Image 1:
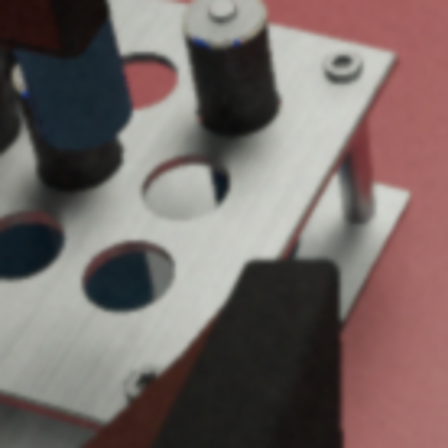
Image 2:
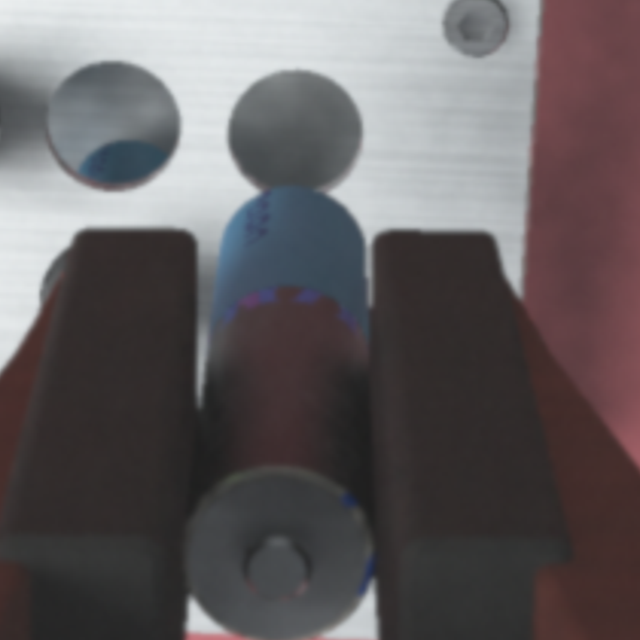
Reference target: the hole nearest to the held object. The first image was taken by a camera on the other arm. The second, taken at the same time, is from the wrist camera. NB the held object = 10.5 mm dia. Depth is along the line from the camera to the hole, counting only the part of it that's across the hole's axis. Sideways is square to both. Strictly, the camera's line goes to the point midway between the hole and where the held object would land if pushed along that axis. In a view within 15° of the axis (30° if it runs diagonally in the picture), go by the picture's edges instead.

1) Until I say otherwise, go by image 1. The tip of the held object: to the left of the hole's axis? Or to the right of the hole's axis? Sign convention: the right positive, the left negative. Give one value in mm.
0
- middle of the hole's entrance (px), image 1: x=128, y=275
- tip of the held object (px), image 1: x=85, y=118
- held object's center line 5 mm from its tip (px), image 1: x=77, y=85
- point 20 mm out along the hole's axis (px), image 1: x=100, y=161
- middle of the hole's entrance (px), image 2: x=295, y=135
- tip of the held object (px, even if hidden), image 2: x=293, y=254
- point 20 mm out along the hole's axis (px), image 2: x=296, y=215
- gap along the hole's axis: 26 mm
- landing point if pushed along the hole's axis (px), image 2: x=292, y=143
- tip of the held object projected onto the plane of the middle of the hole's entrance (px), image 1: x=124, y=273

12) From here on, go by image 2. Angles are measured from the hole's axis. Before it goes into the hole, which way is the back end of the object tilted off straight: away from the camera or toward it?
The back end is tilted 2° away from the camera.

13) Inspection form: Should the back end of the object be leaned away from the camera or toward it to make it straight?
The back end should be leaned 2° toward the camera.

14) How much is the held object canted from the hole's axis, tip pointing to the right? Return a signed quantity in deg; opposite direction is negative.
1
